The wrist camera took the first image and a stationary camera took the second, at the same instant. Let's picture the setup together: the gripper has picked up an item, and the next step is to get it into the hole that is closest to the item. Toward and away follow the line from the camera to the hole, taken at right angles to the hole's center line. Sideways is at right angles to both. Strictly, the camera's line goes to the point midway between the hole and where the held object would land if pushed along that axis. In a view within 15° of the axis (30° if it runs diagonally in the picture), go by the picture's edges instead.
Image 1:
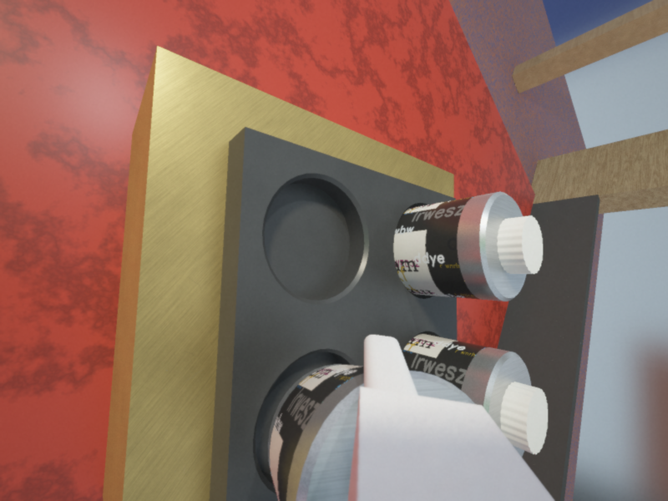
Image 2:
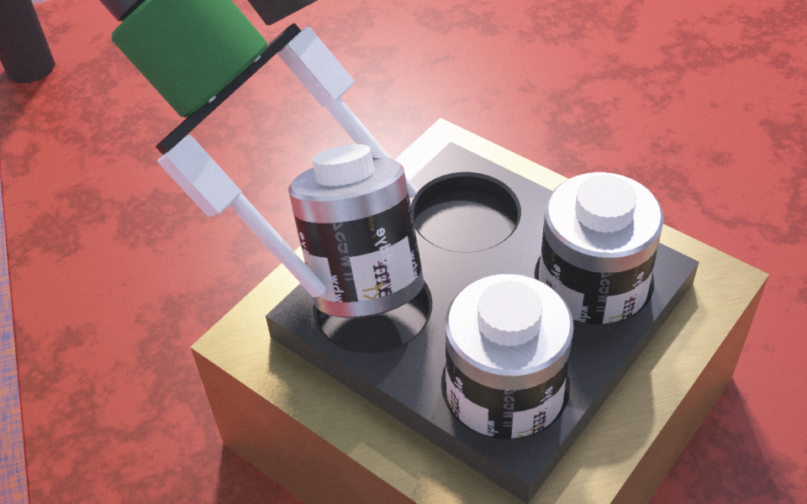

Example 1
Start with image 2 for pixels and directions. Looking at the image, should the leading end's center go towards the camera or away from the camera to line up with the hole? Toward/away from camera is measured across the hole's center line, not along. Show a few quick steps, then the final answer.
Image 2: leading end at (369, 292), hole at (372, 304)
Image 1: leading end at (336, 436), hole at (317, 419)
Let g be the gap along the axis, d the offset away from image 2's camera, and s the offset to the right in image 2
s ≈ -1.3 mm
In image 2 it looks 6.9 mm out along the axis: 0.62 g + 0.78 d = 6.9
In image 1 it looks 11.3 mm out along the axis: 0.69 g - 0.72 d + 0.1 s = 11.3
Solving: g = 14.1 mm, d = -2.4 mm
So: Away
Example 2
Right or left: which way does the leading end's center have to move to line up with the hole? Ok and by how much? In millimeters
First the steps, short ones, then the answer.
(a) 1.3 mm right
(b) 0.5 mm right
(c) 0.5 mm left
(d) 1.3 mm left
Leading end at (369, 292), hole at (372, 304)
Gap along the axis ≈ 14.2 mm
Pushed straight in, it lands at (370, 308)
Its miss has a component of 2.3 px left
Scale that way ≈ 1.73 px/mm
Offset = 2.3 / 1.73 = 1.3 mm
So: a
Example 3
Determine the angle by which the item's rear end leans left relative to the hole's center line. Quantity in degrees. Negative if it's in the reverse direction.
5
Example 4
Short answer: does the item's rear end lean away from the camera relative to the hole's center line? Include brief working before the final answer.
Leading end at (369, 292)
50 mm back along its center line: (352, 211)
If it were straight, that would be at (362, 233)
The difference has a component of 29.2 px away from the camera
At about 1.35 px/mm, that's 29.2 / 1.35 = 21.6 mm
Its rear end leans asin(21.6 / 50) = 26° that way, so its leading end points towards the camera
So: Yes
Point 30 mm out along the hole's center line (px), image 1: (358, 446)
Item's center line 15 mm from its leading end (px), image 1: (346, 445)
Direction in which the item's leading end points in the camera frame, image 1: [-0.29, 0.32, 0.90]
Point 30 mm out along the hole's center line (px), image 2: (369, 271)
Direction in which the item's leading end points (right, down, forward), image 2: [0.17, 0.90, 0.39]
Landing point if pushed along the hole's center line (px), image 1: (318, 424)
